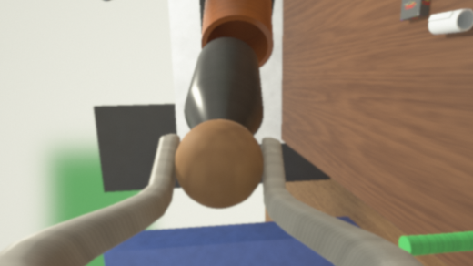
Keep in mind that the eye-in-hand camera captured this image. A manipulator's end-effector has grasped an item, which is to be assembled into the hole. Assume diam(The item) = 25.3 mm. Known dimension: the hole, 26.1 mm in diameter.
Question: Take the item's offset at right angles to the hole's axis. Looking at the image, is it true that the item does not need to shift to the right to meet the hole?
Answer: No
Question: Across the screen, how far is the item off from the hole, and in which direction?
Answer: 3.5 mm to the left
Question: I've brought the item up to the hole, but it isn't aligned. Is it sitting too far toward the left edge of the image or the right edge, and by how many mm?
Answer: The left edge, 3.5 mm
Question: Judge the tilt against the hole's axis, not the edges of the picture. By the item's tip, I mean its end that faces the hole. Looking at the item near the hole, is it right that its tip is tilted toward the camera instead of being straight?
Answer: No
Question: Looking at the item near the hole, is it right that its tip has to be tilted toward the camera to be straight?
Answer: Yes
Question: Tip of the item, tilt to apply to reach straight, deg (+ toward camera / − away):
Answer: 21°
